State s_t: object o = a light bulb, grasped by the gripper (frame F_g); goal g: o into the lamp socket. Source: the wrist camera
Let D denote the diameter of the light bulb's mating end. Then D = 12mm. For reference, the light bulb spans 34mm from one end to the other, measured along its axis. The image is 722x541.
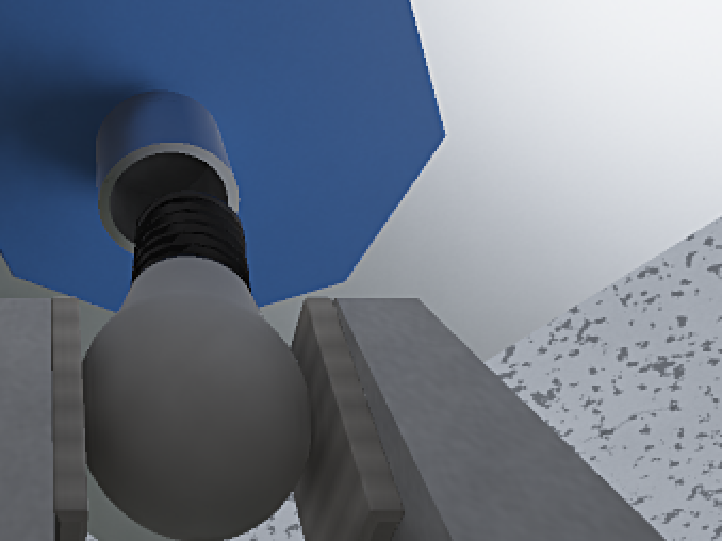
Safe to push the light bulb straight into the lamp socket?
Not yet. Swing the light bulb's tail end 7° right, pivoting on its leading end. Shift the light bulb 0.2 cm left and 0.2 cm to the near side. Then slide it straight in.
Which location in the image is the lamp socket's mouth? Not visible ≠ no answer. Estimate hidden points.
[168, 203]
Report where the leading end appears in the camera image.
[189, 233]
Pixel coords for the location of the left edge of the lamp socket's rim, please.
[110, 213]
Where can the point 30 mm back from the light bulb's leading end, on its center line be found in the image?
[190, 463]
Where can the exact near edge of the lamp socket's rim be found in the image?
[158, 153]
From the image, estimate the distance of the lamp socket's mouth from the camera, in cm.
9.7 cm
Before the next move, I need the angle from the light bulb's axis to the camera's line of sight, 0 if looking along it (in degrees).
35°
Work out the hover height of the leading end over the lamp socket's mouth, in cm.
0.3 cm
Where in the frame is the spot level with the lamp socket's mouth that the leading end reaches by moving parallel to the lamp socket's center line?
[185, 216]
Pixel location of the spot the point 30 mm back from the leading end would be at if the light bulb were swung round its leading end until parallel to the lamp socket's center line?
[238, 463]
